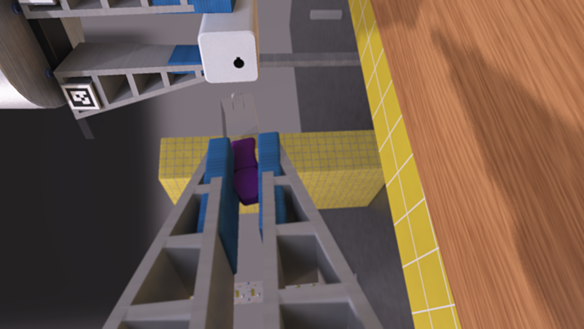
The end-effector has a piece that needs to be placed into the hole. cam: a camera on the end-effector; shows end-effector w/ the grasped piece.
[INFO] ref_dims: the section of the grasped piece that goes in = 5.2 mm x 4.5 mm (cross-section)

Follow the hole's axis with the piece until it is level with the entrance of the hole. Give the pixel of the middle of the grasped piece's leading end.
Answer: [239, 59]
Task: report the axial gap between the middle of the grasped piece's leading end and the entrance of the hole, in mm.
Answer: 29.8 mm
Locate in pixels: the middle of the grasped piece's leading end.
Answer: [237, 95]
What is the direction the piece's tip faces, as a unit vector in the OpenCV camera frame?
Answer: [-0.17, -0.68, 0.71]
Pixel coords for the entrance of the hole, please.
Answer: [238, 63]
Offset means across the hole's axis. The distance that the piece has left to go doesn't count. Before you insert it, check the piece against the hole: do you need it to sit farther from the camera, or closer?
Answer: Farther
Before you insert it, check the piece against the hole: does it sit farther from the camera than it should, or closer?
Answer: Closer
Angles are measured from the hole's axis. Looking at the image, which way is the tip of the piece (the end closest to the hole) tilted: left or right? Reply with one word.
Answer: left
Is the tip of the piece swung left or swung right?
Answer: It's swung left.
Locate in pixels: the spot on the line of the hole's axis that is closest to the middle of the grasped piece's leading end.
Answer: [236, 99]
